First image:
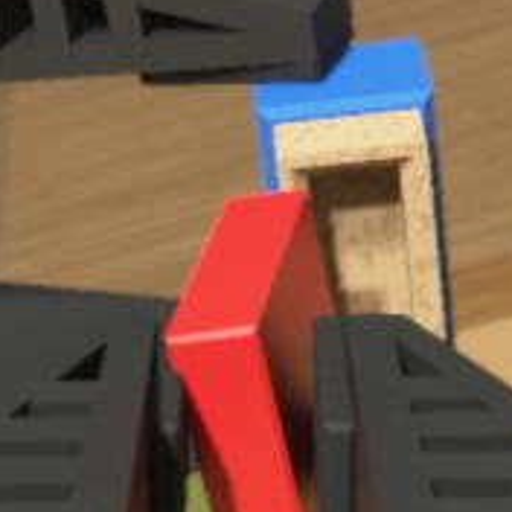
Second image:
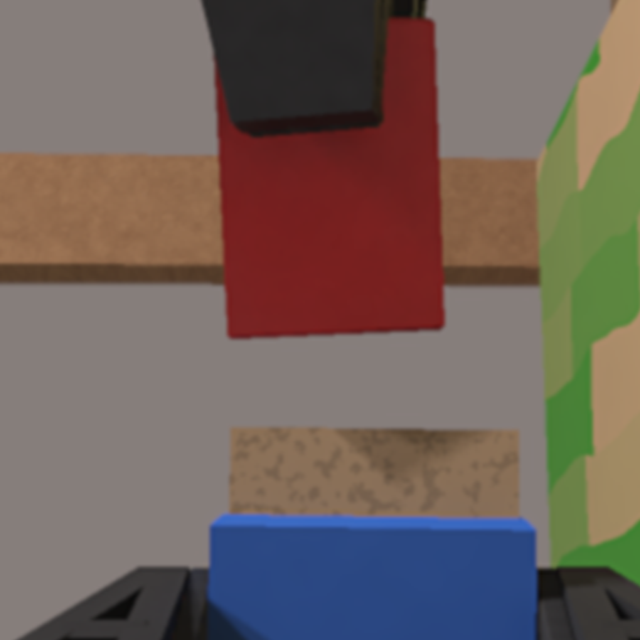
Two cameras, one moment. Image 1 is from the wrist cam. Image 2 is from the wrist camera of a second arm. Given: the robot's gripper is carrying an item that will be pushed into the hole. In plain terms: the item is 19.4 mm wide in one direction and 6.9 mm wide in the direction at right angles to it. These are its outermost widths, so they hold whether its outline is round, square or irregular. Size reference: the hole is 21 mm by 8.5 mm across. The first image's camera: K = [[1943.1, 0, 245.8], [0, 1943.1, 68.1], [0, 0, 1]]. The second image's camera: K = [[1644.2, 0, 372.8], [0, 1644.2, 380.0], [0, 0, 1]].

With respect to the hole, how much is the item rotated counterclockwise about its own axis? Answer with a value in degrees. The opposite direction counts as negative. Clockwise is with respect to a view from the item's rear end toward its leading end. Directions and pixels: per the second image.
6
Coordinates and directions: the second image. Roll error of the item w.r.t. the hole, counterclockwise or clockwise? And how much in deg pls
counterclockwise, 6 degrees
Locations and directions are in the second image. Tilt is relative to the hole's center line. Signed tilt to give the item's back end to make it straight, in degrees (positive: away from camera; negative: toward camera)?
+10°
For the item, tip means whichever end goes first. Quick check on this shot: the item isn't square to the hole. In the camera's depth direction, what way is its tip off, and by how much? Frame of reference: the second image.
Away from the camera, 10°
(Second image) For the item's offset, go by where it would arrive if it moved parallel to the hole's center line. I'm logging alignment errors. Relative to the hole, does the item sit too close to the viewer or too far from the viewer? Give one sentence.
It sits too close to the viewer.
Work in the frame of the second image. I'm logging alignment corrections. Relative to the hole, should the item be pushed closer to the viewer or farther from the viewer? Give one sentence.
It should be pushed farther from the viewer.
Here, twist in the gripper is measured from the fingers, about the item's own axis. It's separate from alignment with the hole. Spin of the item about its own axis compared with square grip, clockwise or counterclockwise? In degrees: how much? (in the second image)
counterclockwise, 12 degrees
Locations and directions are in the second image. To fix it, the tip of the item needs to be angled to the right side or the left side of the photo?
It needs to be angled to the left side.
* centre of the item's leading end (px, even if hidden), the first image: (292, 294)
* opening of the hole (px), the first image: (365, 279)
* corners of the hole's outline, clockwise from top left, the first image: (307, 180), (401, 170), (421, 374), (331, 384)
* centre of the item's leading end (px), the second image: (334, 332)
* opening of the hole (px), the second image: (377, 430)
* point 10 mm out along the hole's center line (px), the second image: (378, 324)
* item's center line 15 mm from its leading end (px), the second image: (327, 165)
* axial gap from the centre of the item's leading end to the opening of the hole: 8.6 mm
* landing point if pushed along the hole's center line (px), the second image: (333, 427)
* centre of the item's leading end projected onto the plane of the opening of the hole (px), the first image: (288, 251)
